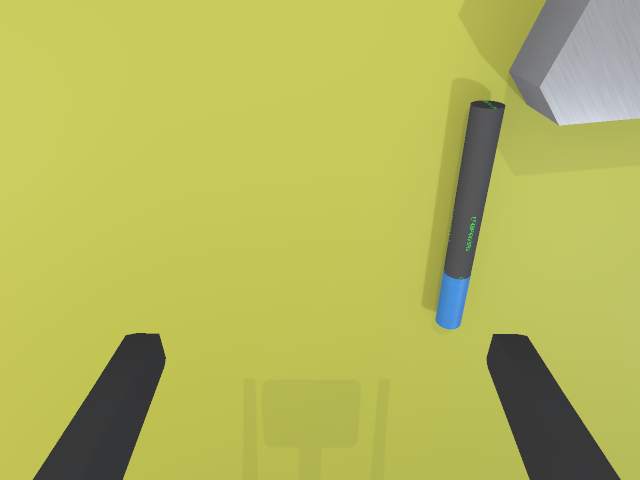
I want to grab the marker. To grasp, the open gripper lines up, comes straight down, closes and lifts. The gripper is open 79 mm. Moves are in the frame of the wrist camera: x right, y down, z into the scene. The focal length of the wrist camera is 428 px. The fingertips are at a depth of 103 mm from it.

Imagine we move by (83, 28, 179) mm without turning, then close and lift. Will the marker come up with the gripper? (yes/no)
yes

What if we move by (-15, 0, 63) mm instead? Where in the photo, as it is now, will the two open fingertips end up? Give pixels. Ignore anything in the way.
(183, 305) and (387, 306)

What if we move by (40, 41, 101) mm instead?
(324, 379) and (490, 380)

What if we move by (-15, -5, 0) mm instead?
(102, 323) and (428, 323)
